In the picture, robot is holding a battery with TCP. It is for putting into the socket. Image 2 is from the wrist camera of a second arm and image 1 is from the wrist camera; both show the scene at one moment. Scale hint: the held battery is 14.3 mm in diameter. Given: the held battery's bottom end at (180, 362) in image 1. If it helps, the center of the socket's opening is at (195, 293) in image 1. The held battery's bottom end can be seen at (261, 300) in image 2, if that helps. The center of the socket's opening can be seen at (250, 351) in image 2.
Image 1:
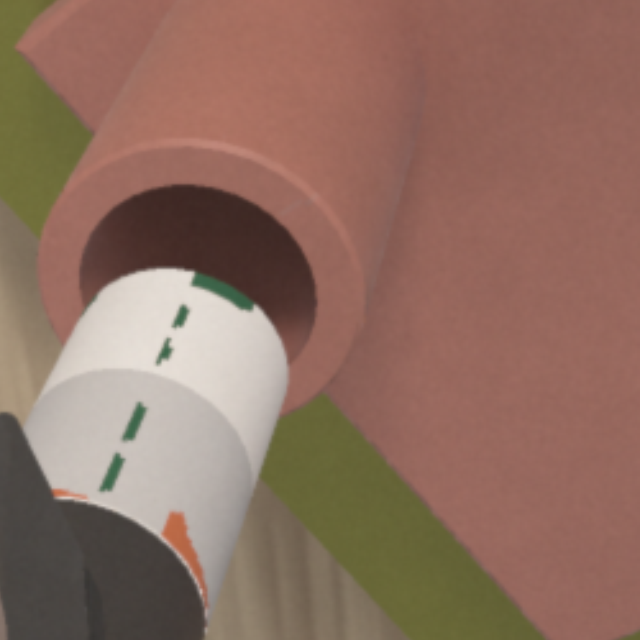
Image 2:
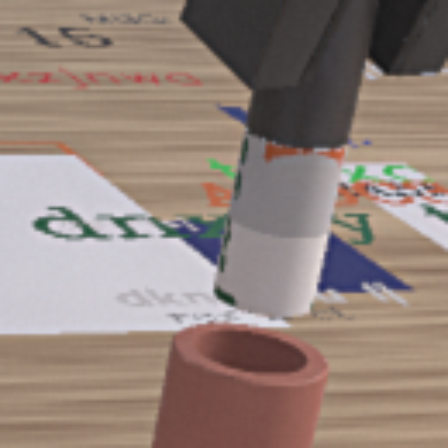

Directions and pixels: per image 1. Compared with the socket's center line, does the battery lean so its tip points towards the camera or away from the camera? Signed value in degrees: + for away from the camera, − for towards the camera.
0.0

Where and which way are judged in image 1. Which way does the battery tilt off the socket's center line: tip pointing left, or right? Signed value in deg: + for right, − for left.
0.2
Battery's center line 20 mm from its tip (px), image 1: (101, 548)
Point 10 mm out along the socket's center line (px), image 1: (162, 371)
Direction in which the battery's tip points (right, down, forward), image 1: [0.30, -0.57, 0.76]
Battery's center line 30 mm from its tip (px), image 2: (303, 98)
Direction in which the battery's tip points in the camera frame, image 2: [-0.09, 0.90, 0.44]
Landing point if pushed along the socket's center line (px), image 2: (250, 353)
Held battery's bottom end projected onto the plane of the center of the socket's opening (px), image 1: (207, 297)
